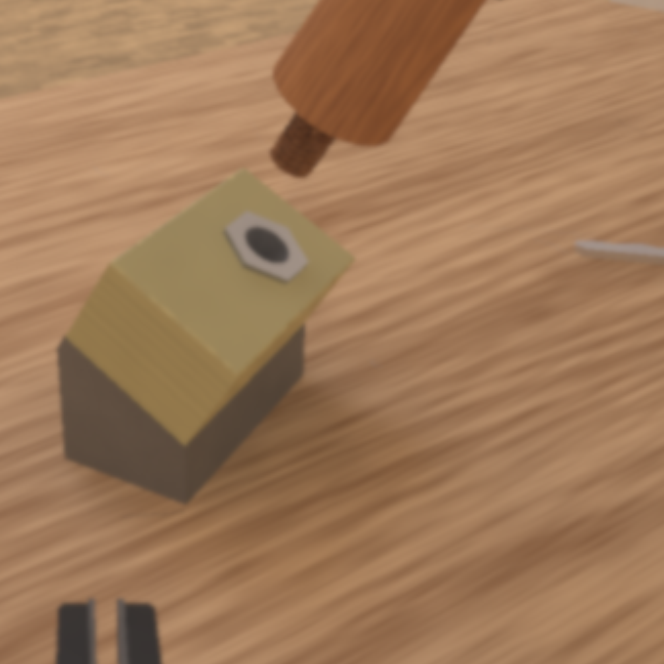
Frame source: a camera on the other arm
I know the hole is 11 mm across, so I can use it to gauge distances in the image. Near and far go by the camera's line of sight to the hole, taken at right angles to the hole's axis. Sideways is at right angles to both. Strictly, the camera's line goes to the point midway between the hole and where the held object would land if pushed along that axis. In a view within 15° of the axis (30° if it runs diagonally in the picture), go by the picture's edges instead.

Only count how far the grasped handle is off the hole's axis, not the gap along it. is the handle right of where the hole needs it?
no
